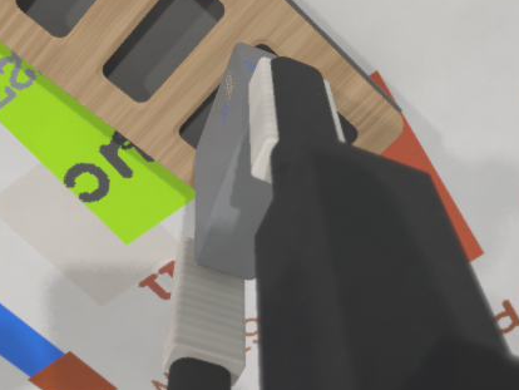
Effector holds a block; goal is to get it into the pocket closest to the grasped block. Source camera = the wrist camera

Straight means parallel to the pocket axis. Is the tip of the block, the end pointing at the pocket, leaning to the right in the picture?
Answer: Yes

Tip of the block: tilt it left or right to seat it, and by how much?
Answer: Left by 2°

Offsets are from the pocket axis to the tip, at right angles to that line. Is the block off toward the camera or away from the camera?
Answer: toward the camera

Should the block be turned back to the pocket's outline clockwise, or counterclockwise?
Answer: clockwise

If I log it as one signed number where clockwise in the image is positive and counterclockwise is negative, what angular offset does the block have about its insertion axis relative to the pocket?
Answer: -22°

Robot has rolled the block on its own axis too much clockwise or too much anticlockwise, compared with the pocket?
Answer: anticlockwise

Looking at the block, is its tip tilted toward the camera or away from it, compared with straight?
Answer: away
